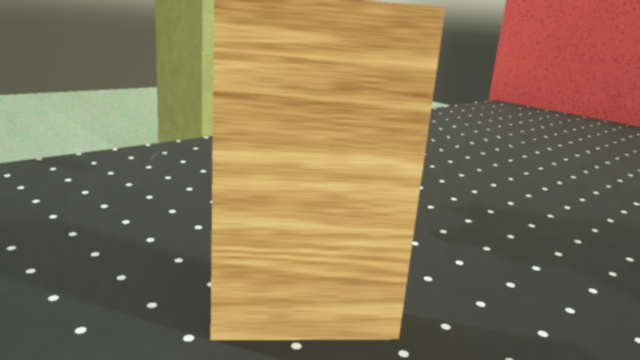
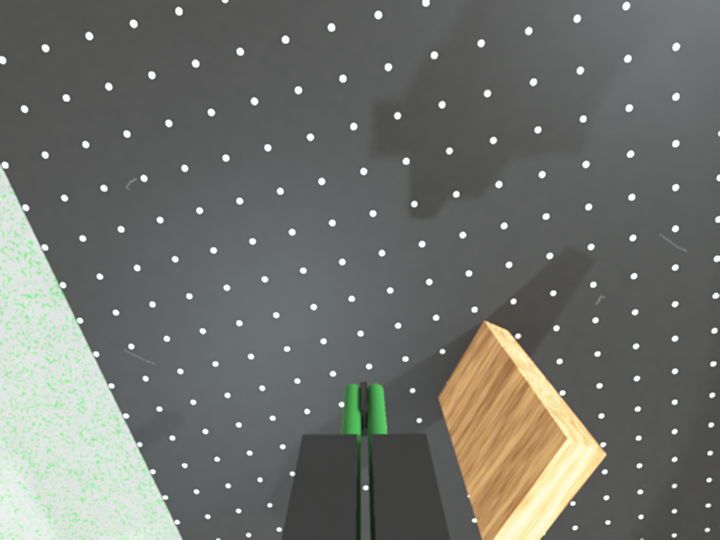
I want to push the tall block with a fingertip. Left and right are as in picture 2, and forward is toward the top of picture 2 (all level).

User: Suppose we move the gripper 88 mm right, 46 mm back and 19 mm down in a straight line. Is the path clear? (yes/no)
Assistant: no
